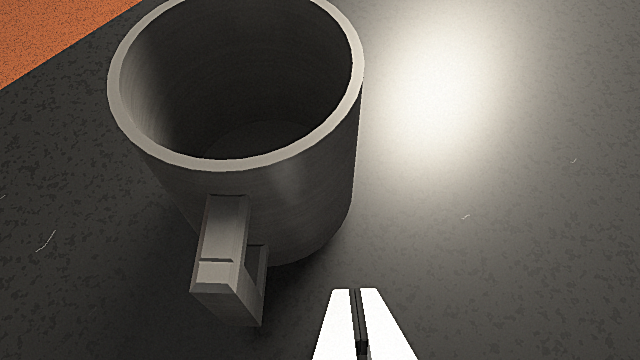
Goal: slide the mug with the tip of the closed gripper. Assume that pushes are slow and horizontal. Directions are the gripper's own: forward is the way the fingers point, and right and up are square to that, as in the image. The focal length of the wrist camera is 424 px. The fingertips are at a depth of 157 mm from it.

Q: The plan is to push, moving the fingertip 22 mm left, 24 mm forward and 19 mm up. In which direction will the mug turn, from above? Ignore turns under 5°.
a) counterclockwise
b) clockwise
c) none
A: c

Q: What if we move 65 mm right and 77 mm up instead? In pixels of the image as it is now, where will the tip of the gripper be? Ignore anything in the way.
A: (569, 76)

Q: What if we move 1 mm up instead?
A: (354, 293)

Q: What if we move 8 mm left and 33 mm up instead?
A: (329, 214)

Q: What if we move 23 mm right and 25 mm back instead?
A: (433, 343)
